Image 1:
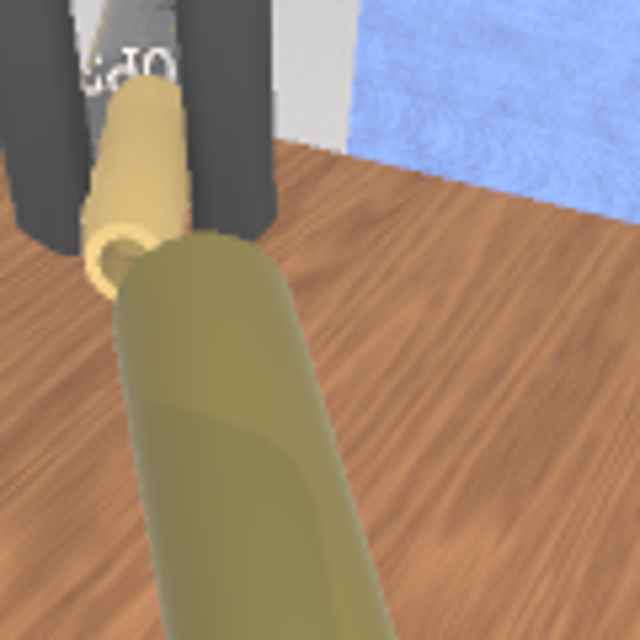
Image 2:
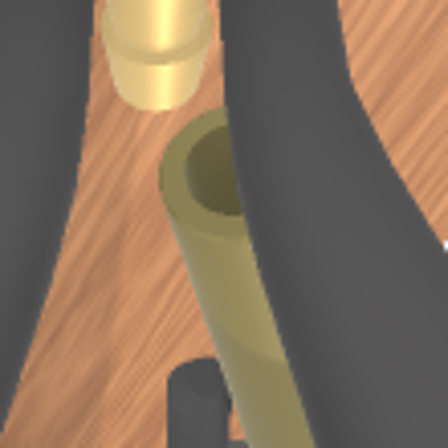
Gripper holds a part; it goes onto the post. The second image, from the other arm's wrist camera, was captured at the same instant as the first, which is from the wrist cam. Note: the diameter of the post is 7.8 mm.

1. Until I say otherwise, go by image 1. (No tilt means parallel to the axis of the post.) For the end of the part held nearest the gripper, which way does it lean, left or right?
right
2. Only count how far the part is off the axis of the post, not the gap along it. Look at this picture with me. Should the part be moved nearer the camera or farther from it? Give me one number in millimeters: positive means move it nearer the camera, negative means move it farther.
-2.3 mm
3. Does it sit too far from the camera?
No.
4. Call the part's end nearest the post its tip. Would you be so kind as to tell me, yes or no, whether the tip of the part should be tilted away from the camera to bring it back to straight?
Yes
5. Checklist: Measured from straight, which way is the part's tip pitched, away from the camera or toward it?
The tip is pitched 2° toward the camera.
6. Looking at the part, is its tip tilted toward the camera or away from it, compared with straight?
toward
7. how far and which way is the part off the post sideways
5.8 mm right
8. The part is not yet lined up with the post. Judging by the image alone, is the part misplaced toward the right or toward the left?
Toward the right
